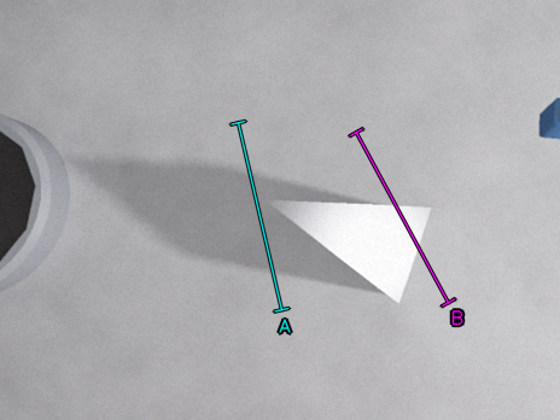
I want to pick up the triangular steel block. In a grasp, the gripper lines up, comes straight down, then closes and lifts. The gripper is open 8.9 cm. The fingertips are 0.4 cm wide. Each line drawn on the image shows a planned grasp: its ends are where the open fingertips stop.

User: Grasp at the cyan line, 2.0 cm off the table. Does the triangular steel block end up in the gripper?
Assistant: No.
